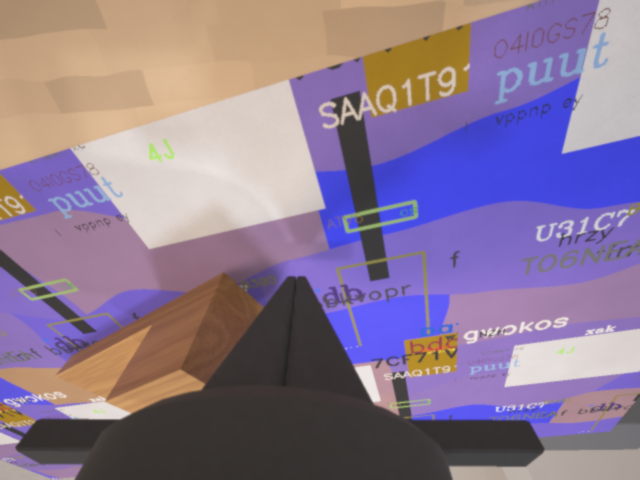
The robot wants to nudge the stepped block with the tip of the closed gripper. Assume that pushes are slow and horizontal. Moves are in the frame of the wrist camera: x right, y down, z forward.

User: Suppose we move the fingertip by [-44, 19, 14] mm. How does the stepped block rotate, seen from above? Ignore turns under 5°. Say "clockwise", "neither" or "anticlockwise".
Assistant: anticlockwise
